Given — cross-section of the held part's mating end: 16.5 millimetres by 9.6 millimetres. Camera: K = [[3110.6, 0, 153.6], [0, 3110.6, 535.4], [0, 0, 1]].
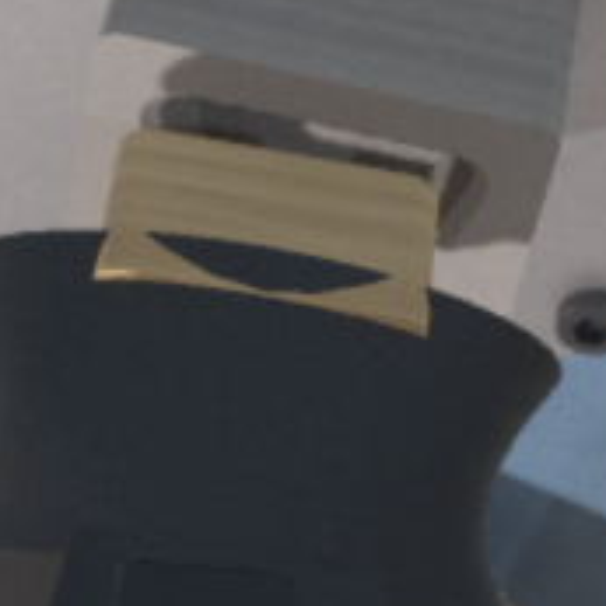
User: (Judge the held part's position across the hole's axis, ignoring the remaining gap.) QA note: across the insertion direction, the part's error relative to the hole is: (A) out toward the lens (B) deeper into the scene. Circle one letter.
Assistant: A
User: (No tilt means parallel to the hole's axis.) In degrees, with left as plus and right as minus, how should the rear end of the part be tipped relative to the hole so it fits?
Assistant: +4°
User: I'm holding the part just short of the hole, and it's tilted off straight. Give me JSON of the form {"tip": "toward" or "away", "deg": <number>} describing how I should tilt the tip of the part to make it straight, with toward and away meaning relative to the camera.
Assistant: {"tip": "toward", "deg": 2}
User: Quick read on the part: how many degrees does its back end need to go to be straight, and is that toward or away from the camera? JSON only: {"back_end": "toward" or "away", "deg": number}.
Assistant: {"back_end": "away", "deg": 2}
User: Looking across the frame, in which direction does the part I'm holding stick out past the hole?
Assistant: To the left.
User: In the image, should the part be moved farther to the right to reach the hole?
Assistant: Yes
